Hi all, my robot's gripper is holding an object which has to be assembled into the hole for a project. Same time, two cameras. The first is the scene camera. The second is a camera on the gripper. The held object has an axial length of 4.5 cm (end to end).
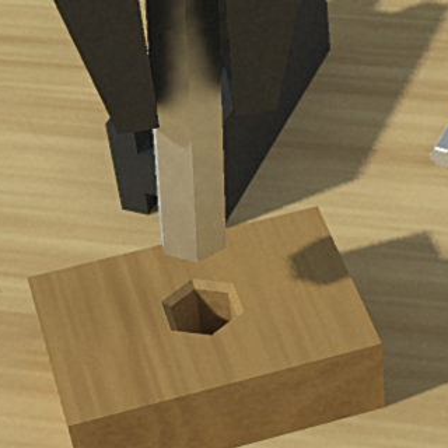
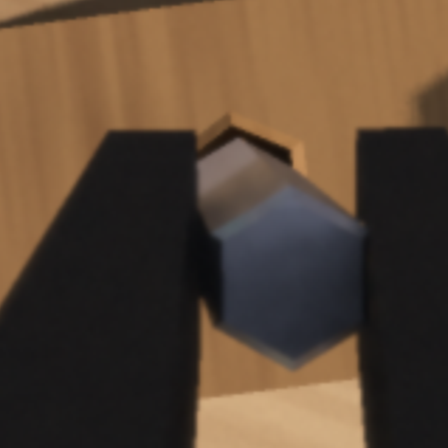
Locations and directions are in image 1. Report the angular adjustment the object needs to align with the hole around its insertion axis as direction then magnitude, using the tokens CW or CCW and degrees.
CCW 7
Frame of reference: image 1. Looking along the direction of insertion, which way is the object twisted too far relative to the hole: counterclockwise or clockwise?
clockwise
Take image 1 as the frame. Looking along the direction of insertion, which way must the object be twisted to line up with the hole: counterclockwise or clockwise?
counterclockwise
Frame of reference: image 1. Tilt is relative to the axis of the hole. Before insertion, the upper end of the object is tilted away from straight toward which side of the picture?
Right
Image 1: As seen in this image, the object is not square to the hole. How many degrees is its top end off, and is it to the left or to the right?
5 degrees, to the right
